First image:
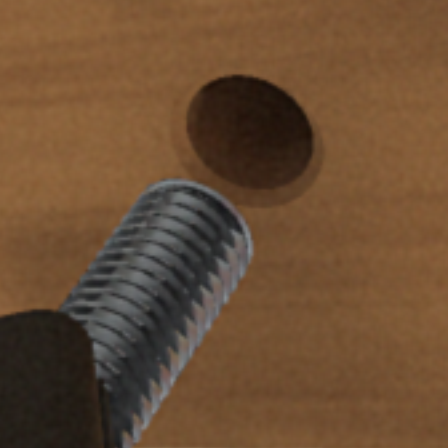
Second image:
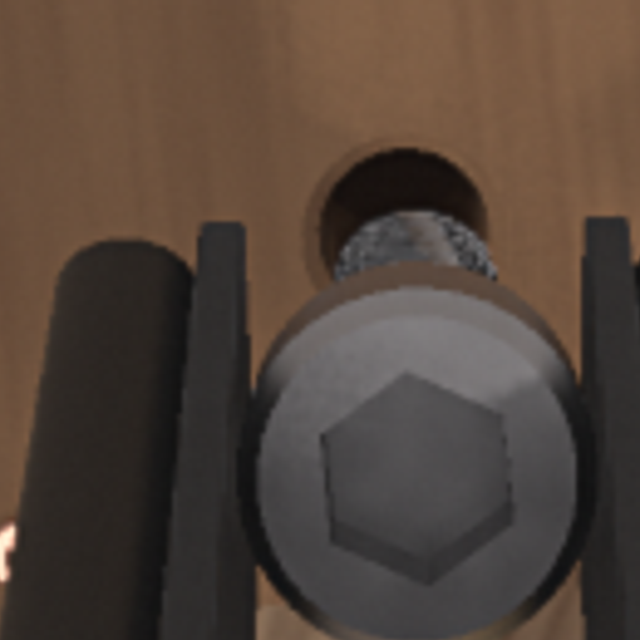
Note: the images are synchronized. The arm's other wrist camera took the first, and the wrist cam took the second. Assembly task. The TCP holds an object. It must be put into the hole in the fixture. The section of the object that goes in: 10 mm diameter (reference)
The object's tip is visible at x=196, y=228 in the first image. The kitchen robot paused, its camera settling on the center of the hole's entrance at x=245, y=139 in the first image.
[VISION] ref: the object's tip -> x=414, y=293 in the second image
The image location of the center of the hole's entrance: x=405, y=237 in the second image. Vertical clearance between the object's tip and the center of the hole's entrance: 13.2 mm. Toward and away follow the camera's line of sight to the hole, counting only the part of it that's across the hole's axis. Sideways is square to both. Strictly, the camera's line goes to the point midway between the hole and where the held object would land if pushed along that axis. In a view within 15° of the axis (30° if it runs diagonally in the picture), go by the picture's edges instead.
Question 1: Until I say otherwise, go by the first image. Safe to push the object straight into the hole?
No. Tilt the object's tail end 3 degrees right and 5 degrees closer to the camera, pivoting on its tip. Then push it straight in.
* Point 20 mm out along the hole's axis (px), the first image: x=167, y=277
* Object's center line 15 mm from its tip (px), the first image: x=113, y=349
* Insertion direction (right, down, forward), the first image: [0.39, -0.44, 0.81]
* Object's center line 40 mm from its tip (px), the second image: x=417, y=444
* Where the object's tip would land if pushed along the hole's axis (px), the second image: x=405, y=238
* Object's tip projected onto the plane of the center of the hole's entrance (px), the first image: x=246, y=139
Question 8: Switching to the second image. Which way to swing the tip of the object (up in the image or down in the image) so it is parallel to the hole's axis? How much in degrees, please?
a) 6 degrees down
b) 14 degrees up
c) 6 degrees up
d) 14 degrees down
c
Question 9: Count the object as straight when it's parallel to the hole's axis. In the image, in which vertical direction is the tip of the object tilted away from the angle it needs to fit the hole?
Down
